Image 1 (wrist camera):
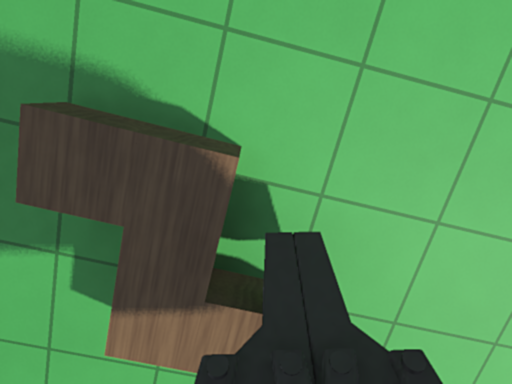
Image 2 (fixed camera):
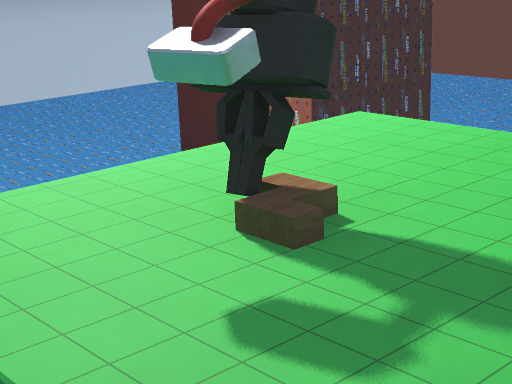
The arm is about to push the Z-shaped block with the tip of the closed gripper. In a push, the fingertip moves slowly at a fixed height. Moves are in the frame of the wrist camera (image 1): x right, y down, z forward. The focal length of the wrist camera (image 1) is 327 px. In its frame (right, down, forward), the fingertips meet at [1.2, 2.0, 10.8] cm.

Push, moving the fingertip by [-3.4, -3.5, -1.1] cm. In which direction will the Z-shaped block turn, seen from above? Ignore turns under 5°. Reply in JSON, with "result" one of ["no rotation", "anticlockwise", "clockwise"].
{"result": "anticlockwise"}
